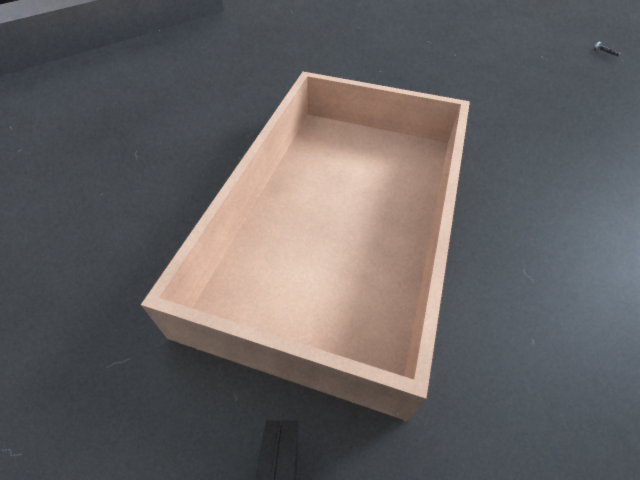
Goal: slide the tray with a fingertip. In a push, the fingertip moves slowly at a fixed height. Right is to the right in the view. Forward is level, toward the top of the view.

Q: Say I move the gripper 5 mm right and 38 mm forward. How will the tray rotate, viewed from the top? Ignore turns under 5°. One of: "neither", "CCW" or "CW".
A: neither

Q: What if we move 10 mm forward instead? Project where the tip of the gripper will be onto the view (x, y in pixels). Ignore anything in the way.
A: (284, 399)
